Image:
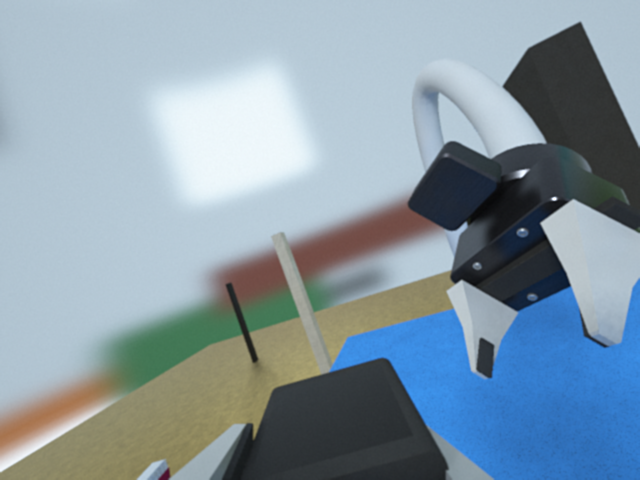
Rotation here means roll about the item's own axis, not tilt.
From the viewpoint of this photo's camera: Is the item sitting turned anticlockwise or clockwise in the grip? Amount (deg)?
anticlockwise, 15 deg
